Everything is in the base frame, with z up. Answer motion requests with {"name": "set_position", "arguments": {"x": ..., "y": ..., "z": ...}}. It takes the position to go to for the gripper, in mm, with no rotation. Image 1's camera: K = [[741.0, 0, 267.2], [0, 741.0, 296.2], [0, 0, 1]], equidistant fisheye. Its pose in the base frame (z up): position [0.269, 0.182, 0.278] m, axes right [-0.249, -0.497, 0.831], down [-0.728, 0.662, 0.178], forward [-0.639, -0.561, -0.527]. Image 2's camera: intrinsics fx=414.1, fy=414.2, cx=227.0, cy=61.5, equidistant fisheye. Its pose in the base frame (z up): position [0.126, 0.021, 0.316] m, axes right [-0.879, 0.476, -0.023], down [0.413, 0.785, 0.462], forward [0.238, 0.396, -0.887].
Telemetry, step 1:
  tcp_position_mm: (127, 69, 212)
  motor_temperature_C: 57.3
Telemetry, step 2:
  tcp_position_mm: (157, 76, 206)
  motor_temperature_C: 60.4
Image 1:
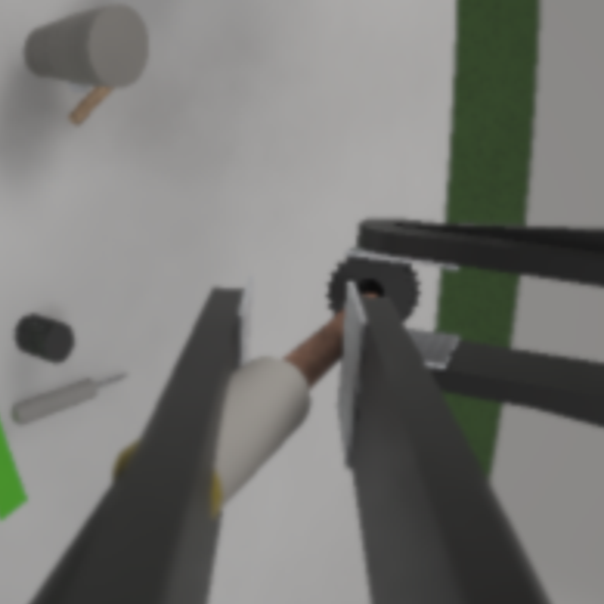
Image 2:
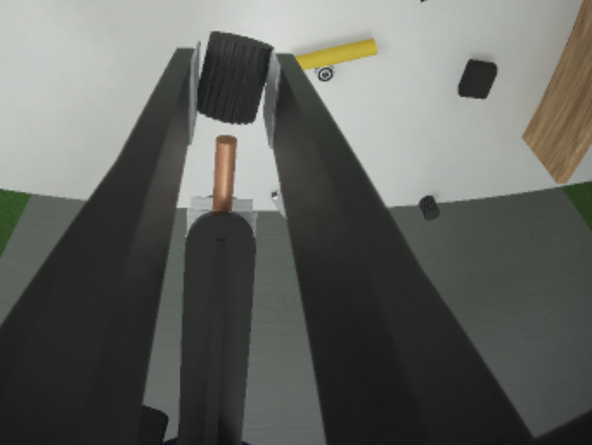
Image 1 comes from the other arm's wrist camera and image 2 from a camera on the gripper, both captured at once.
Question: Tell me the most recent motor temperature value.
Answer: 60.4 C
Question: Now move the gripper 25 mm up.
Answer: {"name": "set_position", "arguments": {"x": 157, "y": 76, "z": 231}}
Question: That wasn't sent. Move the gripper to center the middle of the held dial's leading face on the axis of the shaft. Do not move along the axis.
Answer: {"name": "set_position", "arguments": {"x": 156, "y": 76, "z": 208}}
